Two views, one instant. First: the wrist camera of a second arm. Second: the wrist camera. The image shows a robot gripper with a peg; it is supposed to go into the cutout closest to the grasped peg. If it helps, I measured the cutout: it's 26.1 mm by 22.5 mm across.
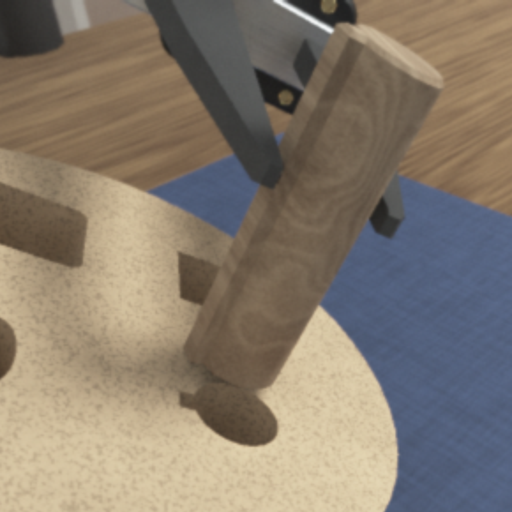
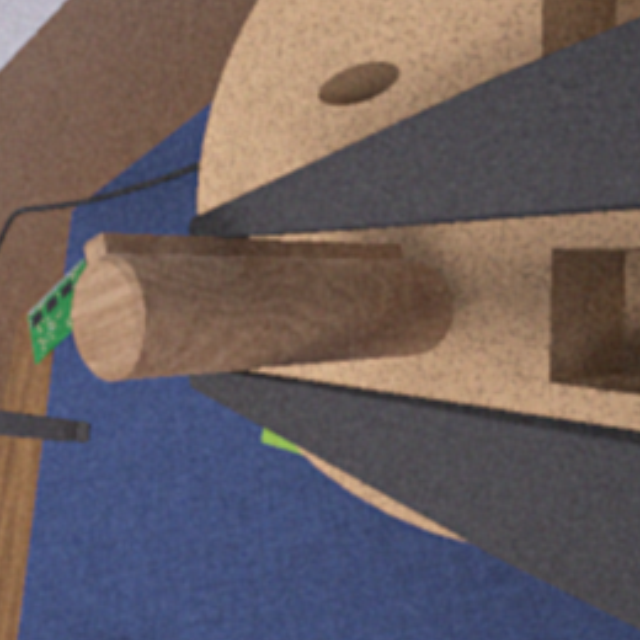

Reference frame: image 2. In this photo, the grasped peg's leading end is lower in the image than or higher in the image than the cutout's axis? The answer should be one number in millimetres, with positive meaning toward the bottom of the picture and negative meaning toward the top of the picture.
1
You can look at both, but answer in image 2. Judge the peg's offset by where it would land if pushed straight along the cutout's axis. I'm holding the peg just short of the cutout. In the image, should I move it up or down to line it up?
up
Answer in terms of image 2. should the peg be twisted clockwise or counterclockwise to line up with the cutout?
clockwise
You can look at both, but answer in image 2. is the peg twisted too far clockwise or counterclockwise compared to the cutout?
counterclockwise
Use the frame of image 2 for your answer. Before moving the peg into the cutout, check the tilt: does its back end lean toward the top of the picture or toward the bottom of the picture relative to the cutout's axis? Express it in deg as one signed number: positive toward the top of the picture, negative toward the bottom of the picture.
0
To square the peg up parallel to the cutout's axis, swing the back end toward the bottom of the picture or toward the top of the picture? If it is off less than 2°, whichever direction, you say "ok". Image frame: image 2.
ok
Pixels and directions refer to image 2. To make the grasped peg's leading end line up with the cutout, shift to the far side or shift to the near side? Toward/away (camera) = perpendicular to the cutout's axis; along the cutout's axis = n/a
far side
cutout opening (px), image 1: (237, 413)
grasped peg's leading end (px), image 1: (235, 363)
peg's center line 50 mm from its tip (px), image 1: (322, 200)
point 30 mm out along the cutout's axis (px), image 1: (289, 320)
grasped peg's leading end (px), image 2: (408, 307)
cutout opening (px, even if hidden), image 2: (352, 304)
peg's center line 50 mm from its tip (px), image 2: (249, 312)
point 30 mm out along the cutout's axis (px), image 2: (268, 306)
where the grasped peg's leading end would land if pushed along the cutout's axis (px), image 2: (416, 307)
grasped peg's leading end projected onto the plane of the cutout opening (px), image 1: (231, 371)
